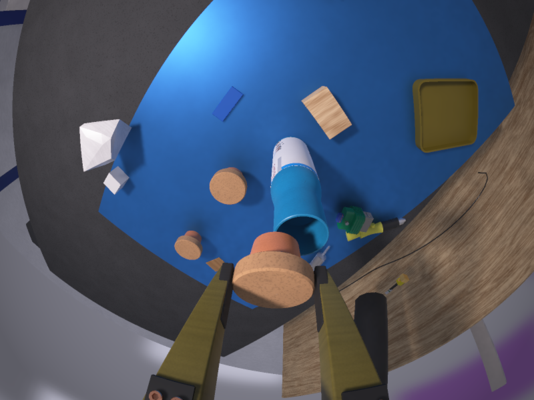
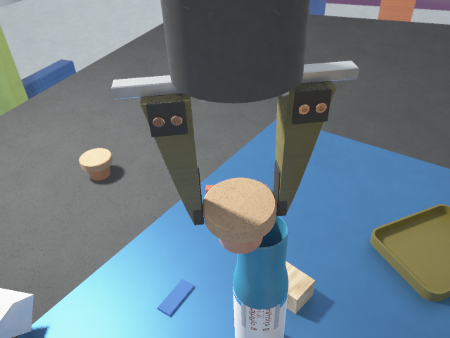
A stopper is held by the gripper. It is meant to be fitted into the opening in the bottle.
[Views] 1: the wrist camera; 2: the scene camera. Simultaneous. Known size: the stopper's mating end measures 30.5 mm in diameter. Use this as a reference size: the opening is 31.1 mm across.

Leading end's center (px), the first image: [275, 247]
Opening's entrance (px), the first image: [301, 237]
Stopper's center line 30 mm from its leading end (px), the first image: [272, 291]
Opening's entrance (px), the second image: [262, 228]
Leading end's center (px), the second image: [240, 235]
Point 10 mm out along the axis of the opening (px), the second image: [262, 217]
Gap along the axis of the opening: 2.7 mm
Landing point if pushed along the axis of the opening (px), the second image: [240, 238]
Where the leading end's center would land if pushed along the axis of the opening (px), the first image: [276, 244]
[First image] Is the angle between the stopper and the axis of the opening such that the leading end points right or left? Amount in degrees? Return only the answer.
Right, 2°
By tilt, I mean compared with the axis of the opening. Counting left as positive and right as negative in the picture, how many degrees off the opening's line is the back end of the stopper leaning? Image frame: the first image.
2°
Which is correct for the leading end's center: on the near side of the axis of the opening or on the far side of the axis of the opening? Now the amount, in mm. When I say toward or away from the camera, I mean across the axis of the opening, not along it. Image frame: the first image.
Far side, 5.2 mm
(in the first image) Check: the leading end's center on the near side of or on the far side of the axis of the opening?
Far side
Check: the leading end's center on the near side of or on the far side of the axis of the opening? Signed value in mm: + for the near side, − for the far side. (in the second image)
9.0
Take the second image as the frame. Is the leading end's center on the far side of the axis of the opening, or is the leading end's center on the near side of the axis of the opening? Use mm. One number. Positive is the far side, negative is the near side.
-9.0
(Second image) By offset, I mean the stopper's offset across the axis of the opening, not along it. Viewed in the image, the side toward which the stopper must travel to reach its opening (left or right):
Right
